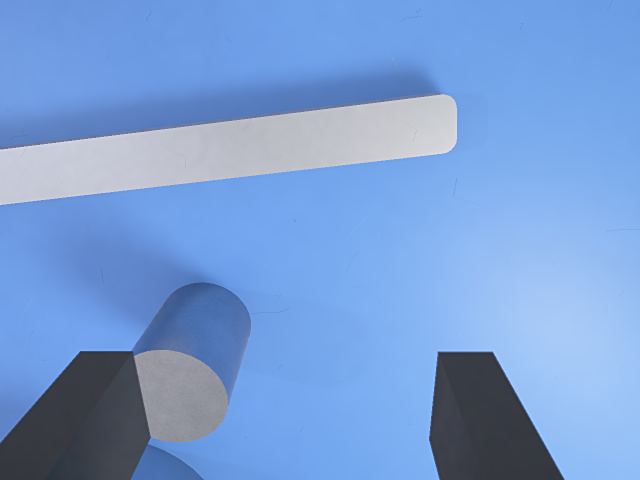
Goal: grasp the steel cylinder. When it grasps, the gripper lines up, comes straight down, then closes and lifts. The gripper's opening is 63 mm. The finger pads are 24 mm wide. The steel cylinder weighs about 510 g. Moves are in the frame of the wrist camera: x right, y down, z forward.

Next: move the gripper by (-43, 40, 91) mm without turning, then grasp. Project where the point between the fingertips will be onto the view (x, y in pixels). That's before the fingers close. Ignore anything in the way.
(201, 412)

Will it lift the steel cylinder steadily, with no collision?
No.

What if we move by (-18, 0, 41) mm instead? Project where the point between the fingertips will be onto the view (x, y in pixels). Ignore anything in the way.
(241, 346)
